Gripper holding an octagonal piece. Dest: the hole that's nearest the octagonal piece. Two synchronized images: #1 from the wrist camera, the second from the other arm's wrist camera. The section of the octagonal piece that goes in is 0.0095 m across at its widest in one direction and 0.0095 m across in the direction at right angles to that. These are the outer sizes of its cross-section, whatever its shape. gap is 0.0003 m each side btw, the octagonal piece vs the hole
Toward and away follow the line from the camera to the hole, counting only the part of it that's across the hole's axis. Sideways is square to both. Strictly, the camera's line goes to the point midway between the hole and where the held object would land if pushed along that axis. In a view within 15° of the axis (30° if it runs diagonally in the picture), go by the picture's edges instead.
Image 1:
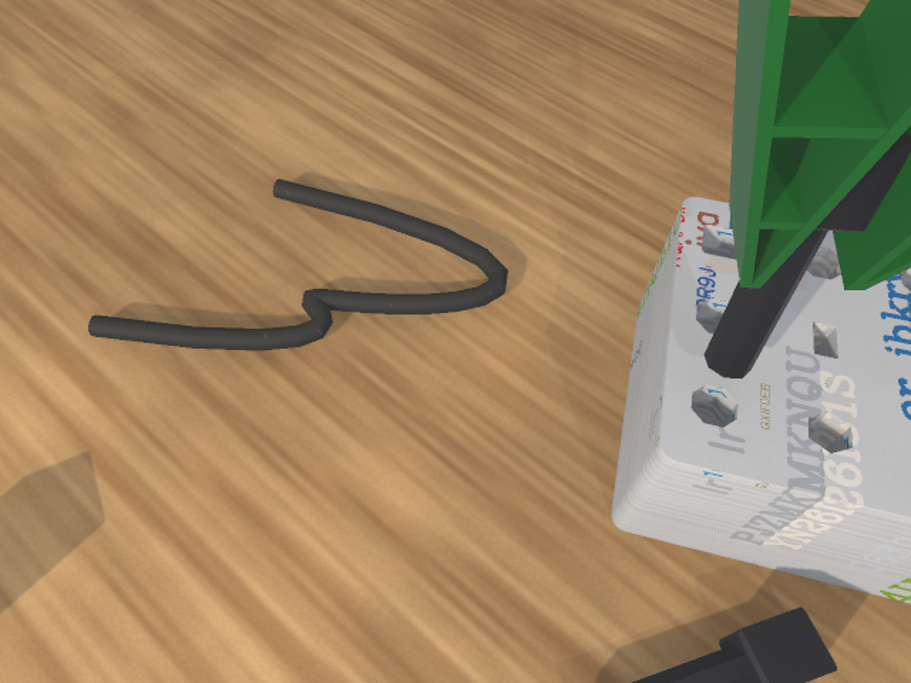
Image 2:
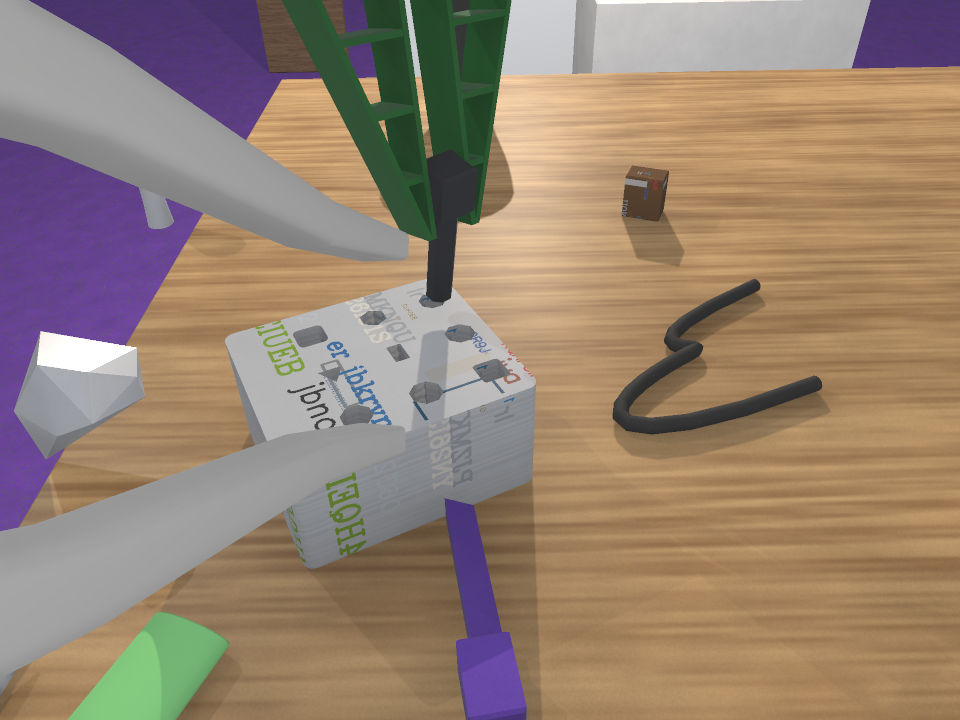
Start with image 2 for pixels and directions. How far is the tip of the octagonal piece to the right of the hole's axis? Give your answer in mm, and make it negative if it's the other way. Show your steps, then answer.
Leading end at (439, 293), hole at (432, 300)
Gap along the axis ≈ 7.3 mm
Pushed straight in, it lands at (439, 309)
Its miss has a component of 7.1 px right
Scale that way ≈ 2.55 px/mm
Offset = 7.1 / 2.55 = 2.8 mm
=> +2.8
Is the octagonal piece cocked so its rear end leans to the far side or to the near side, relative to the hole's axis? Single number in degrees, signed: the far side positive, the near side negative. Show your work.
If it were straight, the octagonal piece would be seen about 57° from end-on
It's seen about 46° from end-on
Its rear end leans 57 - 46 = 11° to the near side, so its leading end points to the far side
=> -11
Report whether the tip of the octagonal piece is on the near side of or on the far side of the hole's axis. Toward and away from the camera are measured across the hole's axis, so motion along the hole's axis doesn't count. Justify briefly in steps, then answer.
Image 2: leading end at (439, 293), hole at (432, 300)
Image 1: leading end at (727, 362), hole at (714, 405)
Let g be the gap along the axis, d the offset away from image 2's camera, and s the offset to the right in image 2
s ≈ 2.8 mm
In image 2 it looks 2.5 mm out along the axis: 0.83 g + 0.55 d = 2.5
In image 1 it looks 9.4 mm out along the axis: 0.58 g - 0.82 d - 0.05 s = 9.4
Solving: g = 7.3 mm, d = -6.5 mm
=> Near side
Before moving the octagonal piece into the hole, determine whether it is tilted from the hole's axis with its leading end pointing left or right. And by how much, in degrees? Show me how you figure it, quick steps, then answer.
Leading end at (439, 293)
50 mm back along its center line: (446, 185)
If it were straight, that would be at (431, 171)
The difference has a component of 13.1 px right
At about 2.95 px/mm, that's 13.1 / 2.95 = 4.4 mm
Its rear end leans asin(4.4 / 50) = 5° that way, so its leading end points left
=> Left, 5°
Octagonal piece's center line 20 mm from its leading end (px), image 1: (762, 294)
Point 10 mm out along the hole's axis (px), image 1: (731, 383)
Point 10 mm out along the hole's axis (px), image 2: (430, 279)
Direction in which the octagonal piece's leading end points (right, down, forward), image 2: [-0.09, 0.66, 0.75]
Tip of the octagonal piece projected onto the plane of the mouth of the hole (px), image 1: (715, 378)
